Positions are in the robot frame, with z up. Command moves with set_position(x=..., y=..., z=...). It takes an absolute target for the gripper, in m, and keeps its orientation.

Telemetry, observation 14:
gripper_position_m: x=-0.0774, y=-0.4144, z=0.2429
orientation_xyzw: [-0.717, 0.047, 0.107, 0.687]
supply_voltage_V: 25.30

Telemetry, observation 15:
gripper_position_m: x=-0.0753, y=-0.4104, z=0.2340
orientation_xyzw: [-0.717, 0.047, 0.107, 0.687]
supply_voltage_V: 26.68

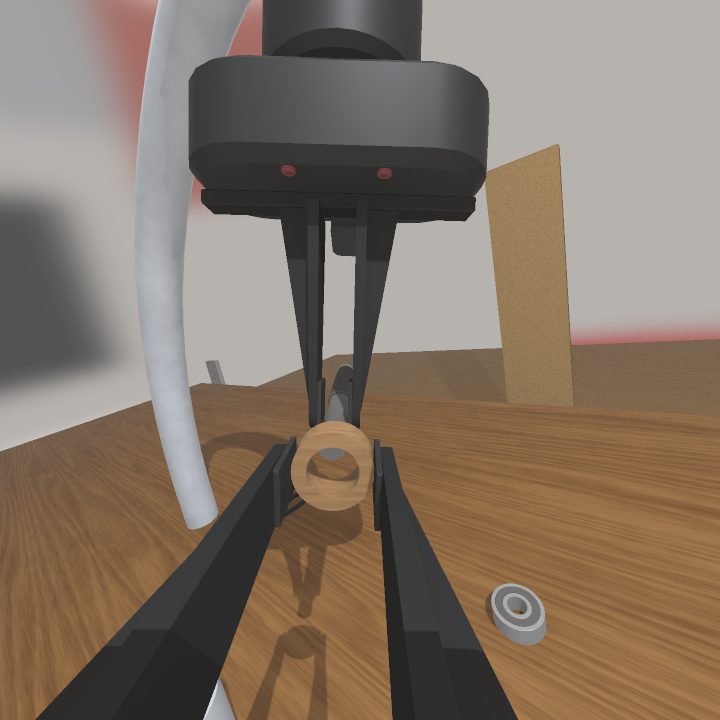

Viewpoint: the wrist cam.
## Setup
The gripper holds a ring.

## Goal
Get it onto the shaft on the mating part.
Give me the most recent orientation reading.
[-0.717, 0.047, 0.107, 0.687]
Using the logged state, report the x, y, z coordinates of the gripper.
x=-0.0753, y=-0.4104, z=0.2340
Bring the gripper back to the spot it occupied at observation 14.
set_position(x=-0.0774, y=-0.4144, z=0.2429)
